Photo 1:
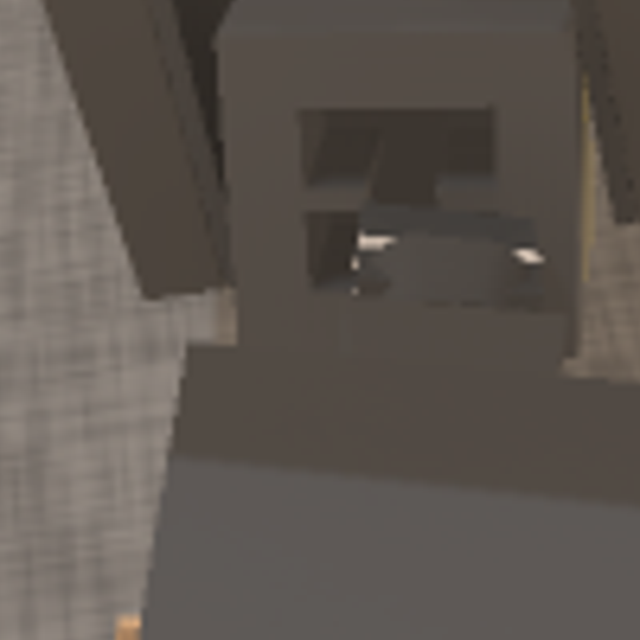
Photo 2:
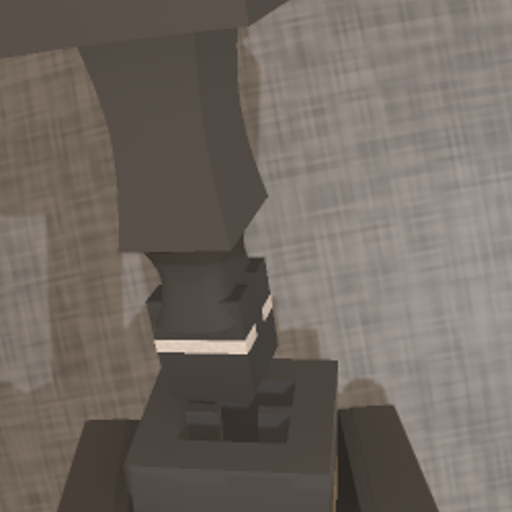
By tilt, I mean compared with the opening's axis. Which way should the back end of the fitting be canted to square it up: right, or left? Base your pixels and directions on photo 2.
It should be canted right.
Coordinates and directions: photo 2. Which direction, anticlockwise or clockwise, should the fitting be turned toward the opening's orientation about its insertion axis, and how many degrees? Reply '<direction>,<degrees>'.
anticlockwise,8.6
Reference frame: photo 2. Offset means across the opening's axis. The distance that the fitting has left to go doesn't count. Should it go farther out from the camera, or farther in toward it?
Farther in toward the camera, 6 mm.
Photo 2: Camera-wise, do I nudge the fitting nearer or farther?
nearer
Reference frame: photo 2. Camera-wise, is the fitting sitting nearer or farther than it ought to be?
farther
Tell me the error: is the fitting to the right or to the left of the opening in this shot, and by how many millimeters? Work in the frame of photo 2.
To the left, 1 millimeter
